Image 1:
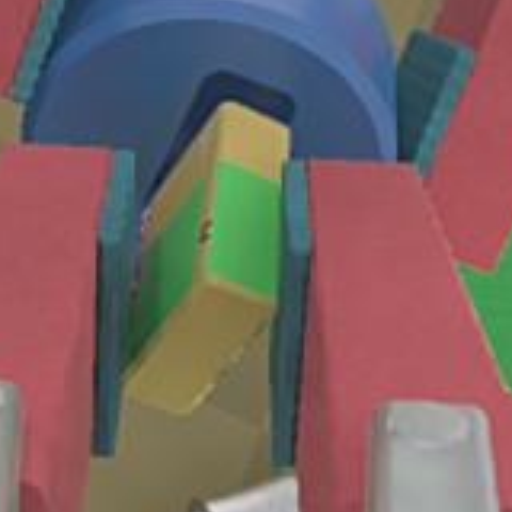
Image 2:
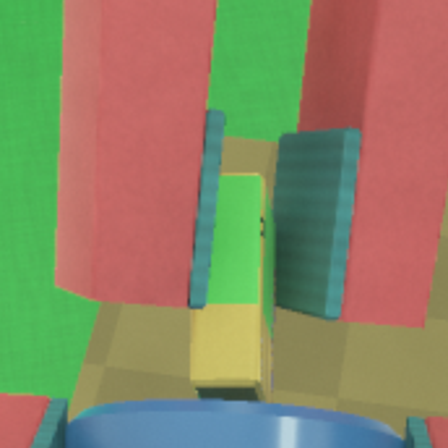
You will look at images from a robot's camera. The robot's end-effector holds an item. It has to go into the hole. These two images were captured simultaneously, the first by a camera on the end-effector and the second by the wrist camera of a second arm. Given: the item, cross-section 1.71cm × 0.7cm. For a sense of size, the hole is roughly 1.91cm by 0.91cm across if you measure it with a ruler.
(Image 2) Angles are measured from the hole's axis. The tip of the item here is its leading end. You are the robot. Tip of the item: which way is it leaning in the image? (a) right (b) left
a
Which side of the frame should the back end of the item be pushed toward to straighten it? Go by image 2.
Right
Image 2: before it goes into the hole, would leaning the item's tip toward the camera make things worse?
yes
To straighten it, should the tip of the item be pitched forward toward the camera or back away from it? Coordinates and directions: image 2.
The tip should be pitched back away from the camera.
